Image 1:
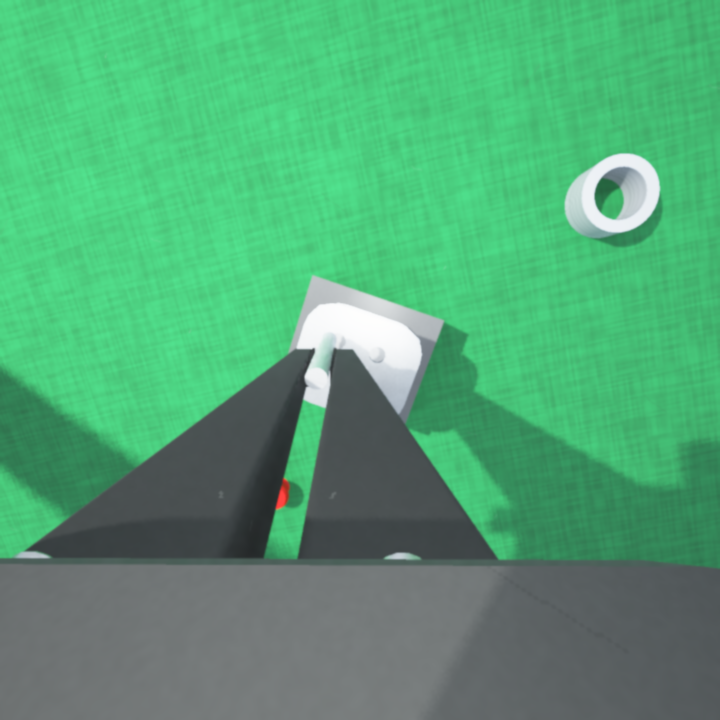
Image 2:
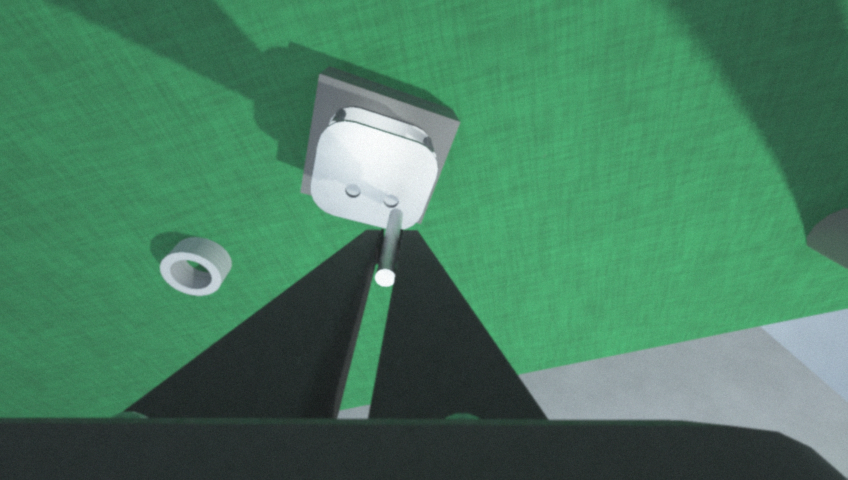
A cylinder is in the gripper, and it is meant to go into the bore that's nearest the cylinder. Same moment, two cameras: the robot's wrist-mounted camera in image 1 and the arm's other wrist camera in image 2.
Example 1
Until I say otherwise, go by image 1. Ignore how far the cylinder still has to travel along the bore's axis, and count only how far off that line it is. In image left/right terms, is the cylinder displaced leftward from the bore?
Yes
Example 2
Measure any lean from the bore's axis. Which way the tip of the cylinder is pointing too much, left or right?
It points too much to the left.
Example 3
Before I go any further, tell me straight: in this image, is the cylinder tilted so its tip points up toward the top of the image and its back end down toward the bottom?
Yes
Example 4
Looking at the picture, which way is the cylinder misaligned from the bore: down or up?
Up
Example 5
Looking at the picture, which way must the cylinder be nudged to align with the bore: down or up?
Down
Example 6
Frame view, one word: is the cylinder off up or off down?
up
